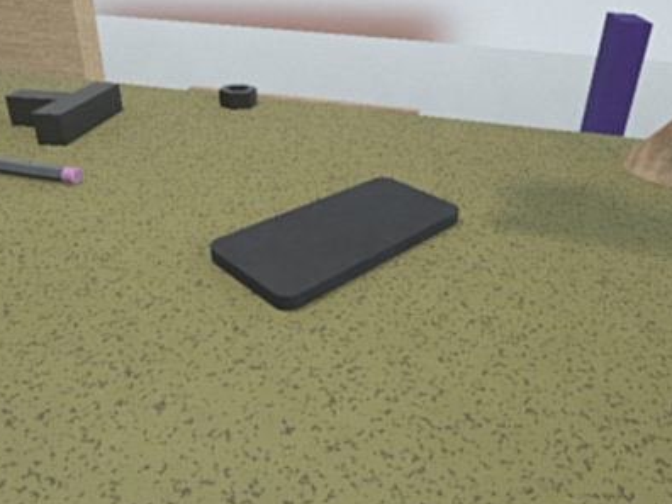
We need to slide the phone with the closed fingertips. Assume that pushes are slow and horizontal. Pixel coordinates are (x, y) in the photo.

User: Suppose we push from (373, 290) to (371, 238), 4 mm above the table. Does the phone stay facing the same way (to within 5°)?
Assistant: No.
